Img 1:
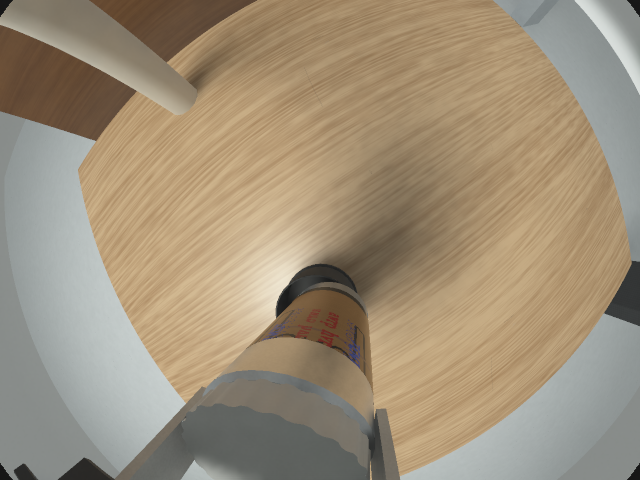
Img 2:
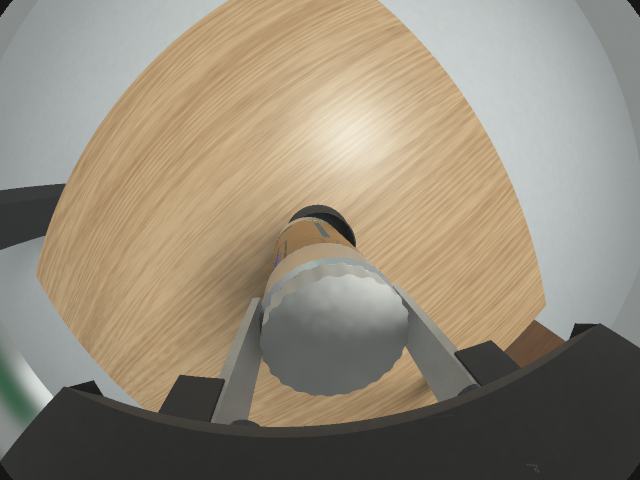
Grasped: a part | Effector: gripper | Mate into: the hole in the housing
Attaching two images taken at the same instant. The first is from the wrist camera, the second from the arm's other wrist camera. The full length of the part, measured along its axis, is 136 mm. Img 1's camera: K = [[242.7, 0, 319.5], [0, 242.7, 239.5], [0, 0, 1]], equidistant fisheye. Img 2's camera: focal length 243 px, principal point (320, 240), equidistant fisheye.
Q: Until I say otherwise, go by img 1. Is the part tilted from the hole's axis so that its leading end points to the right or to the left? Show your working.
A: Leading end at (329, 318)
50 mm back along its center line: (318, 348)
If it were straight, that would be at (324, 348)
The difference has a component of 5.9 px to the left
At about 1.77 px/mm, that's 5.9 / 1.77 = 3.3 mm
Its rear end leans asin(3.3 / 50) = 4° that way, so its leading end points to the right
Final answer: Right
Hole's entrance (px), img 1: (316, 316)
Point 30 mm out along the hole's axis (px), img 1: (311, 331)
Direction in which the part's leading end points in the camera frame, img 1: [0.16, -0.03, 0.99]
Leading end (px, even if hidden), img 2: (308, 249)
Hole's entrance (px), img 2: (320, 247)
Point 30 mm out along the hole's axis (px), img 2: (322, 257)
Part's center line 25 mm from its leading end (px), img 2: (310, 258)
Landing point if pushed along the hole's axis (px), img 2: (308, 248)
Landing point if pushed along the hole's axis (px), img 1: (329, 316)
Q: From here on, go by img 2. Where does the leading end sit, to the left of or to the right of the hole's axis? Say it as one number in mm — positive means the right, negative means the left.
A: -10.5
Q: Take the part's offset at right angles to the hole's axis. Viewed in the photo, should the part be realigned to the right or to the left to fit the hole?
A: Right
